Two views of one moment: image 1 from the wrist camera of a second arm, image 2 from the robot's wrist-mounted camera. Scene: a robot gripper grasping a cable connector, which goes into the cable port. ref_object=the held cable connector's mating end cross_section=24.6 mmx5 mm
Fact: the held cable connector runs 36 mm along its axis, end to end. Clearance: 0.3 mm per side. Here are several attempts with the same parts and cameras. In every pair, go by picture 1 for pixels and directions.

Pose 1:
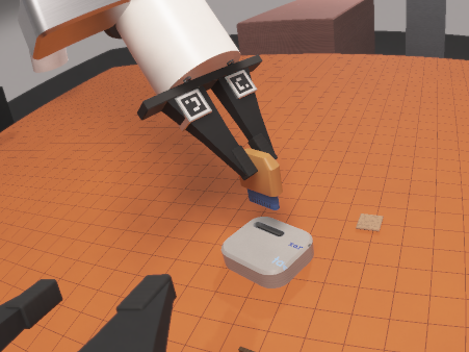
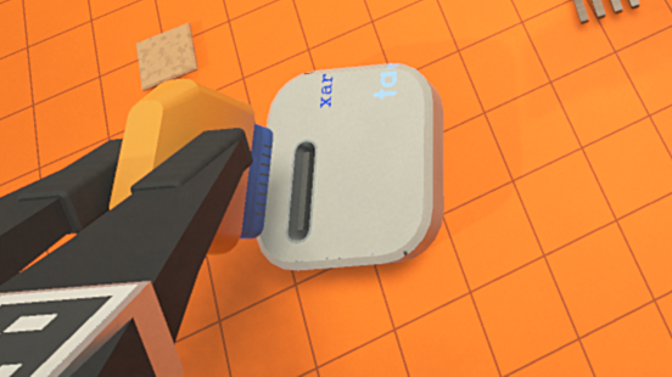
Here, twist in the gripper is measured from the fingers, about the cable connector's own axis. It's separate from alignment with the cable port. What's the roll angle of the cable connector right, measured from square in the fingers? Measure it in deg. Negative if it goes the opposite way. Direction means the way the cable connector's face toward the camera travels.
0
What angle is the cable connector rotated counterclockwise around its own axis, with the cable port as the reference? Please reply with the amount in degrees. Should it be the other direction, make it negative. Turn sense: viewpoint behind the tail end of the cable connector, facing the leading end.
0
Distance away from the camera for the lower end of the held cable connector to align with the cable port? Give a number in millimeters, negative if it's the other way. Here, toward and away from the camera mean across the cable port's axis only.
0
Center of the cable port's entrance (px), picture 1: (268, 229)

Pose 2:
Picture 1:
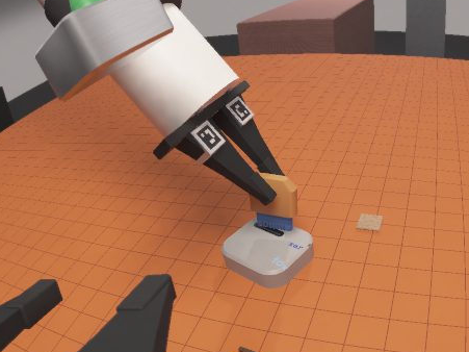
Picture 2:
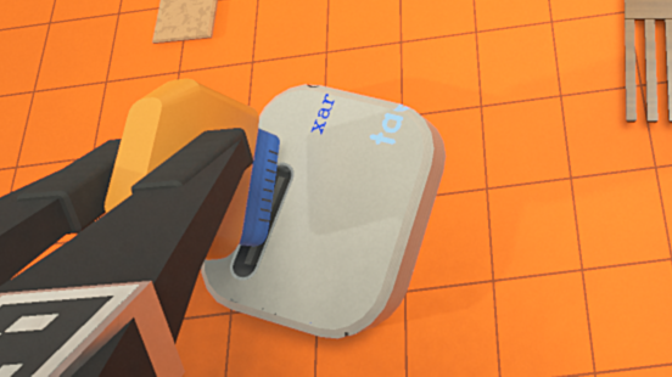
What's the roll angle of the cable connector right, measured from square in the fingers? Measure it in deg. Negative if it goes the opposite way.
0
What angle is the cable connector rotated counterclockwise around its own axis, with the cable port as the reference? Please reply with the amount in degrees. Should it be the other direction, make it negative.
+18
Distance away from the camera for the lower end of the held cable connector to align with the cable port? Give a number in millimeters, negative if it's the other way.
+5
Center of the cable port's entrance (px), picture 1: (268, 229)

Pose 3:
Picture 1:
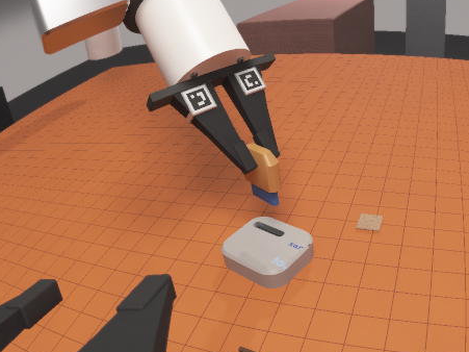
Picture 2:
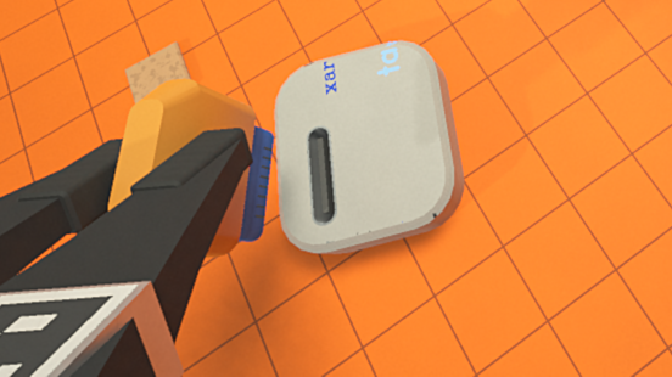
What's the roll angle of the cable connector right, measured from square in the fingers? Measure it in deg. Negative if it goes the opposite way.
0
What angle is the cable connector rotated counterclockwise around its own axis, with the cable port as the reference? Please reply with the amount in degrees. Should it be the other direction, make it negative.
-10
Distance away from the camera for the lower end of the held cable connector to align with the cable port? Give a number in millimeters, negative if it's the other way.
-7
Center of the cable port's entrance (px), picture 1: (268, 229)

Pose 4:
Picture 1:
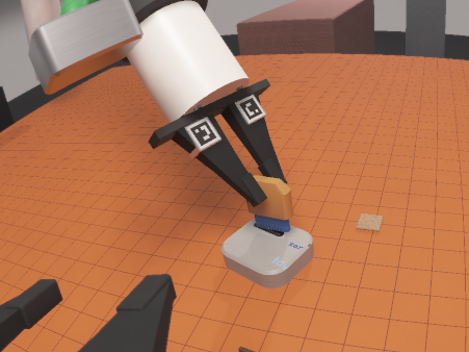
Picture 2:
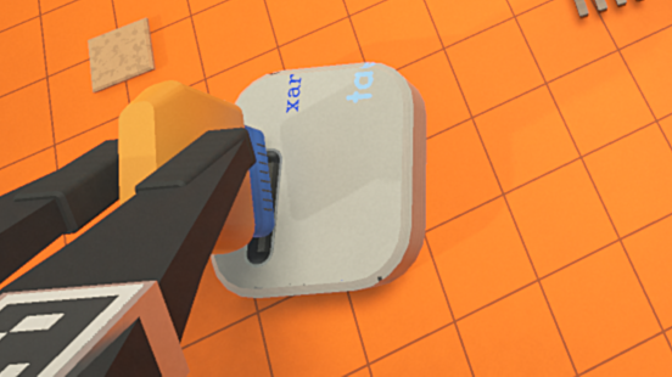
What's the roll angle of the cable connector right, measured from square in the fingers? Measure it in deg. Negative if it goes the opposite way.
+13
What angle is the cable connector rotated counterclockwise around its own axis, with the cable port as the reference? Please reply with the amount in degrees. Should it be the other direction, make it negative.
+13
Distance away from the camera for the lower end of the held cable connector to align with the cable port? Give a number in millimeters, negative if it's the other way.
+4
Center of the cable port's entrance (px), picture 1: (268, 229)
